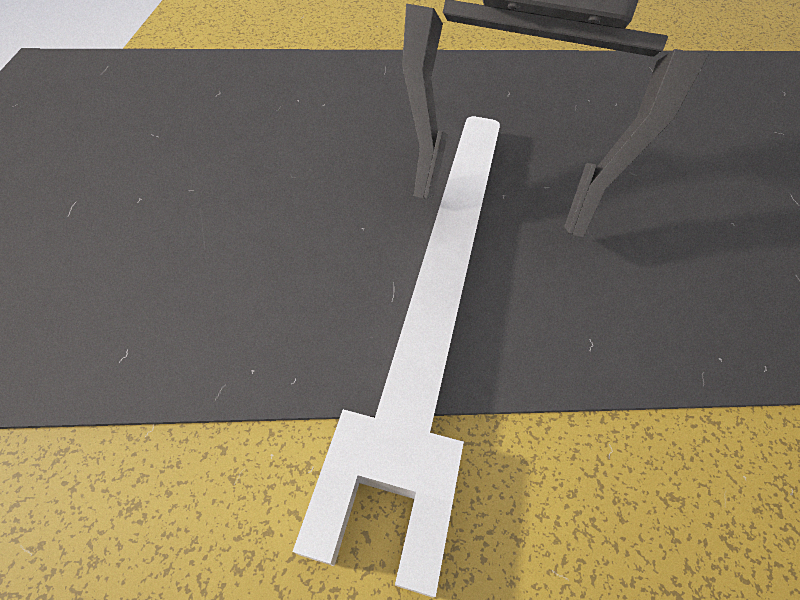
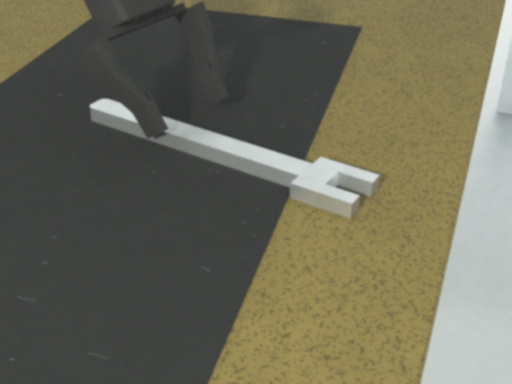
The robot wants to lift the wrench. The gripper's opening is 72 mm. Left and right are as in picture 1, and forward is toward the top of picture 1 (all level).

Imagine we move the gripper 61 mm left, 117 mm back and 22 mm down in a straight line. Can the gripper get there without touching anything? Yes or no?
No
